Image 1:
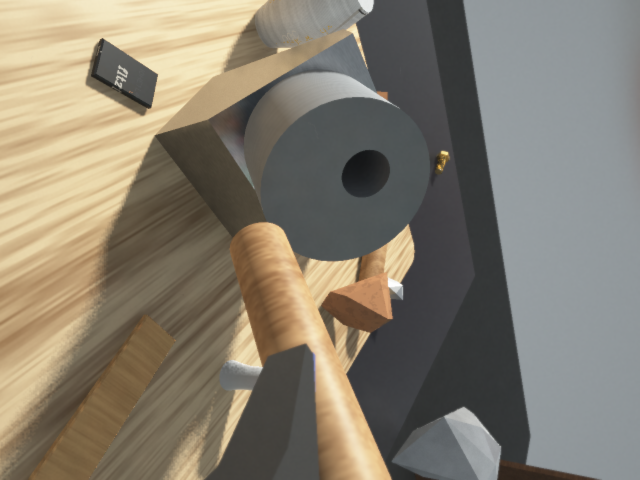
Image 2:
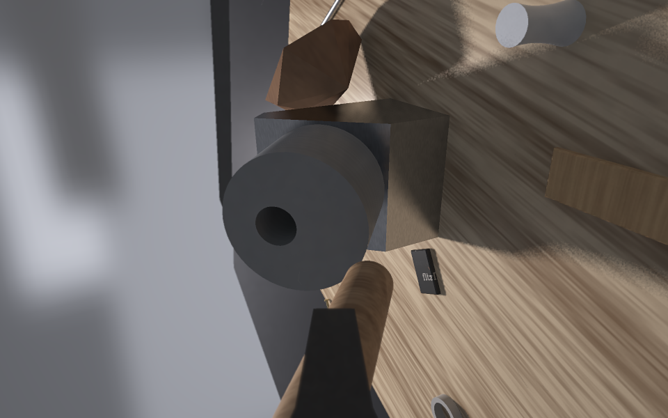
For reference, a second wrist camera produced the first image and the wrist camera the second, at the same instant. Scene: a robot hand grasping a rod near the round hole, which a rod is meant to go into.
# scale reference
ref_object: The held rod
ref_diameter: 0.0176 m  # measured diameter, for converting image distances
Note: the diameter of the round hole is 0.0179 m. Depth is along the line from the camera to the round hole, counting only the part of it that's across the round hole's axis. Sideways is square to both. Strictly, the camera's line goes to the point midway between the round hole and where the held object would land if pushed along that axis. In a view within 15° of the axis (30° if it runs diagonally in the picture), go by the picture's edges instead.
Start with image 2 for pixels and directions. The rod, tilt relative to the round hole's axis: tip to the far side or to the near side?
Far side
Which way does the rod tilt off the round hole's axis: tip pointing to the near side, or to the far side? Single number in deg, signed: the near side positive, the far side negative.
-9.5
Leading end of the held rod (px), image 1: (258, 245)
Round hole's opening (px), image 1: (366, 174)
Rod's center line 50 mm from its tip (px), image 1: (308, 386)
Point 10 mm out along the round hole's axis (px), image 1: (376, 186)
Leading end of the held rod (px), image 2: (368, 283)
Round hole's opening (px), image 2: (275, 226)
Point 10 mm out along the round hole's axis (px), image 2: (266, 238)
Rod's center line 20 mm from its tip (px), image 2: (359, 310)
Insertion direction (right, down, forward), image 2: [0.24, -0.41, 0.88]
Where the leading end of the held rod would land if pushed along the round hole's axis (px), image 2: (376, 256)
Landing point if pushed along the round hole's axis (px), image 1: (249, 216)
